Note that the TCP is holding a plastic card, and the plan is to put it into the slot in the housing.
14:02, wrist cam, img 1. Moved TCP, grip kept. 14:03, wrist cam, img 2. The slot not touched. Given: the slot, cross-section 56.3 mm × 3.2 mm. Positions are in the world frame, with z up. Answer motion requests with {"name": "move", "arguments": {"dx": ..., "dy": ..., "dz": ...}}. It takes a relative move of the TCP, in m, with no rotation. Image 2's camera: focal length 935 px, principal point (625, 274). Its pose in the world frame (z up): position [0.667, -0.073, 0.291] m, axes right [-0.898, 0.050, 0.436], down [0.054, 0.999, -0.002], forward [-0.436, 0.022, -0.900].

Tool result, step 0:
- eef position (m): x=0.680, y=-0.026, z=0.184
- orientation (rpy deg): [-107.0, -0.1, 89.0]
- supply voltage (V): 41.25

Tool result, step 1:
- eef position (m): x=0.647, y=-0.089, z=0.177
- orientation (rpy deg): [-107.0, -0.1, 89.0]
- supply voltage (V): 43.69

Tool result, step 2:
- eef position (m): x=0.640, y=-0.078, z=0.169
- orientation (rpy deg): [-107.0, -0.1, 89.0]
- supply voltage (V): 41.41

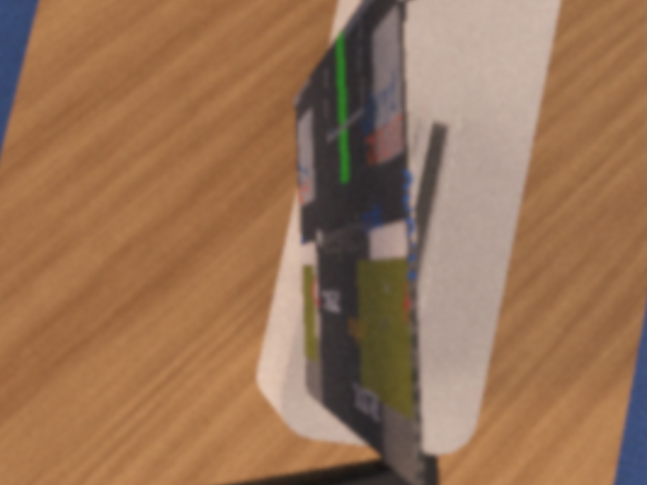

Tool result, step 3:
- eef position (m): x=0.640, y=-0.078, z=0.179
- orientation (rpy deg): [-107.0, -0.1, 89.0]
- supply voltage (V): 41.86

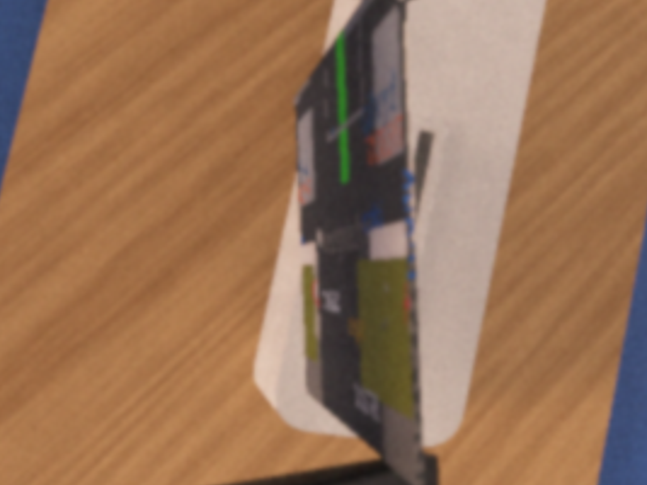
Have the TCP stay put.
{"name": "move", "arguments": {"dx": 0.000, "dy": 0.000, "dz": 0.000}}
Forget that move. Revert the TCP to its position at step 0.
{"name": "move", "arguments": {"dx": 0.040, "dy": 0.052, "dz": 0.005}}
